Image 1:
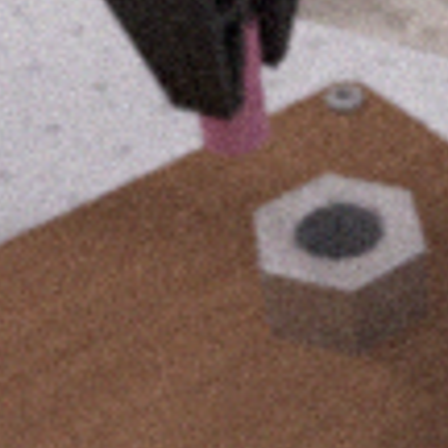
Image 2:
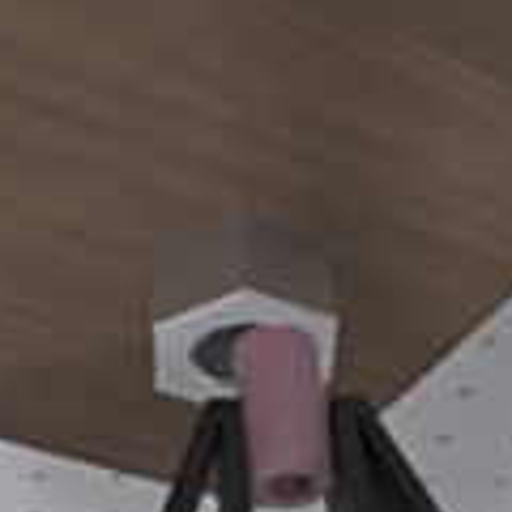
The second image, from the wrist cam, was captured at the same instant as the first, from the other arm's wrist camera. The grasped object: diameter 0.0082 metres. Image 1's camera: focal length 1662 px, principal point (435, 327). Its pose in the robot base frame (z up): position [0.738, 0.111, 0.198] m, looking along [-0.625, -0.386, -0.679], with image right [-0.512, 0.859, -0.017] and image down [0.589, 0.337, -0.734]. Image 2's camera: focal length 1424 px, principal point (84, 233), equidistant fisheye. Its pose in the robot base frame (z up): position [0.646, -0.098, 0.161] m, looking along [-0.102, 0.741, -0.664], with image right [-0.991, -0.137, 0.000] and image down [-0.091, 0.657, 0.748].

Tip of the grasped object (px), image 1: (235, 134)
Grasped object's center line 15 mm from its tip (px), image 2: (289, 483)
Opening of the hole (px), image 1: (338, 227)
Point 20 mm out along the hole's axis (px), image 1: (328, 88)
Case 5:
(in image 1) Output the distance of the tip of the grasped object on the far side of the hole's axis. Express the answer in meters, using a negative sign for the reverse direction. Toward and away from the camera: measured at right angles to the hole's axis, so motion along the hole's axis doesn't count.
0.0078
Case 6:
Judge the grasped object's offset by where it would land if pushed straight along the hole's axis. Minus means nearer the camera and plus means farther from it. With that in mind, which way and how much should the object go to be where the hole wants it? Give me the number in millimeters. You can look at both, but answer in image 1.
-7.8 mm
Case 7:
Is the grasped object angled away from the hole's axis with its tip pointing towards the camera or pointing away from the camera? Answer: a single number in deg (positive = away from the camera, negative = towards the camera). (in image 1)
-0.9
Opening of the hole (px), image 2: (243, 357)
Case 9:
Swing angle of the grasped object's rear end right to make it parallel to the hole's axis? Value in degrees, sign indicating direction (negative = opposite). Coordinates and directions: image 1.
1.5
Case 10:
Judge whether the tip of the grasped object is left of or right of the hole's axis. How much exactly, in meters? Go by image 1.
Left, 0.0111 m
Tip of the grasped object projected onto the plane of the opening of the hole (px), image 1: (242, 196)
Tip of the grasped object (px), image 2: (275, 351)
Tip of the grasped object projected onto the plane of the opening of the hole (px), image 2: (267, 276)
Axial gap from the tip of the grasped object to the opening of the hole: 0.0093 m
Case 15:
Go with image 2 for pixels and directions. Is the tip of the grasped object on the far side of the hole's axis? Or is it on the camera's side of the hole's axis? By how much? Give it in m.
Camera's side, 0.0132 m
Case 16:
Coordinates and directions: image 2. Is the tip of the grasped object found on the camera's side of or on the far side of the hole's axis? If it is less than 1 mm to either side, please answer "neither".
Camera's side
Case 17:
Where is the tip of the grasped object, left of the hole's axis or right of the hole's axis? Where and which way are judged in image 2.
Right
